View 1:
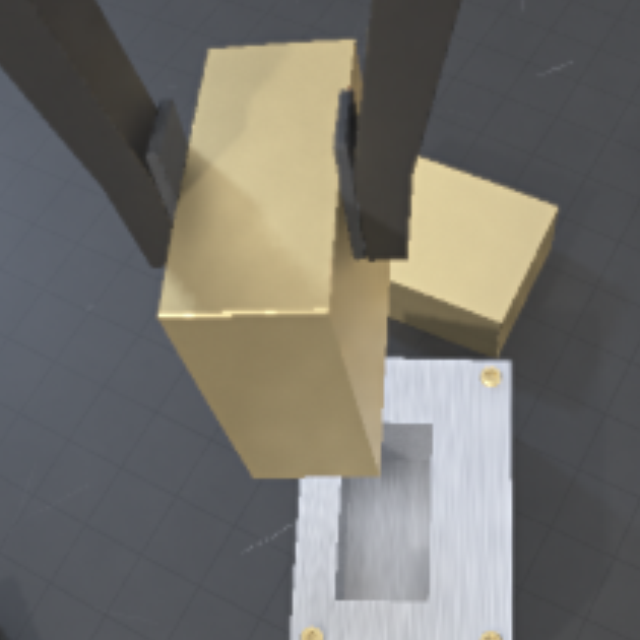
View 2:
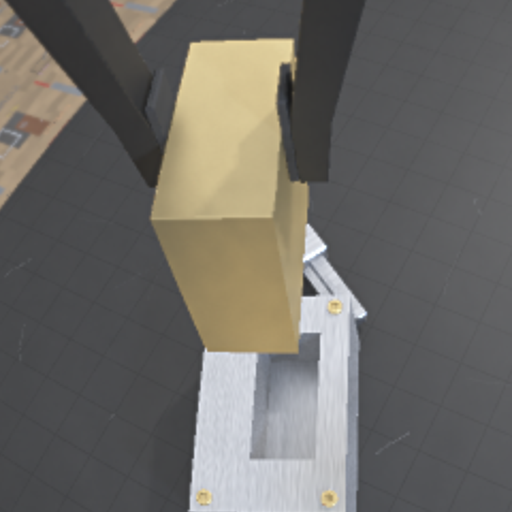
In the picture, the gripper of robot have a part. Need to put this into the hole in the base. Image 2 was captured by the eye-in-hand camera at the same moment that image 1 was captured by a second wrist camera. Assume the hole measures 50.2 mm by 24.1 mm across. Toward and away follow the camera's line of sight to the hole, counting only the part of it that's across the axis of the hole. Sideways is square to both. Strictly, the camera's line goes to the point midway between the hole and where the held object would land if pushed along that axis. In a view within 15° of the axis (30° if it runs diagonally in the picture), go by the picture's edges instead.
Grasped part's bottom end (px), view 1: (324, 356)
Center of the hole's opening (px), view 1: (384, 509)
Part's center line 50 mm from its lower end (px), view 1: (272, 198)
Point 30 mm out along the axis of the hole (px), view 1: (380, 464)
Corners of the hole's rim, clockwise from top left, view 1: (344, 421), (432, 423), (428, 601), (334, 599)
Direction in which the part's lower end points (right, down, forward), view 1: [0.02, 0.37, 0.93]
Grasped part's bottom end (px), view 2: (260, 269)
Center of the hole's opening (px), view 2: (285, 394)
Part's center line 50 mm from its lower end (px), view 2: (232, 145)
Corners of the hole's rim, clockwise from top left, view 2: (258, 334), (320, 332), (315, 459), (249, 459)
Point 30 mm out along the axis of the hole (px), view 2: (270, 362)
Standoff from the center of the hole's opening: 86.4 mm
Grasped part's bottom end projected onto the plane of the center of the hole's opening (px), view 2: (307, 389)
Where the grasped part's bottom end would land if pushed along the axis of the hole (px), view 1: (353, 515)
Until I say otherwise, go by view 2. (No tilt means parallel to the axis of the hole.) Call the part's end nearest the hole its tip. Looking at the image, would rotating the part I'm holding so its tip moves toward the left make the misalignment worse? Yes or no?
Yes
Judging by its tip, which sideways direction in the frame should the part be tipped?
Right
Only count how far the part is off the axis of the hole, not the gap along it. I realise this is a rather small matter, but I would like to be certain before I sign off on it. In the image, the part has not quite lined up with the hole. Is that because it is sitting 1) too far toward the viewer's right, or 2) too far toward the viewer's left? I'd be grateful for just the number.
1
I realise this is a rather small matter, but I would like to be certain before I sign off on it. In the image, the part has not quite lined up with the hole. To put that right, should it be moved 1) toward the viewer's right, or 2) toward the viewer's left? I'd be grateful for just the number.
2
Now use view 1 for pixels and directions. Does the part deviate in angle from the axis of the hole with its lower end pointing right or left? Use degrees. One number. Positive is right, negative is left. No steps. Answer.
4
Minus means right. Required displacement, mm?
-8.4 mm
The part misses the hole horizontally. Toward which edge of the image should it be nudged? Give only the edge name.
right
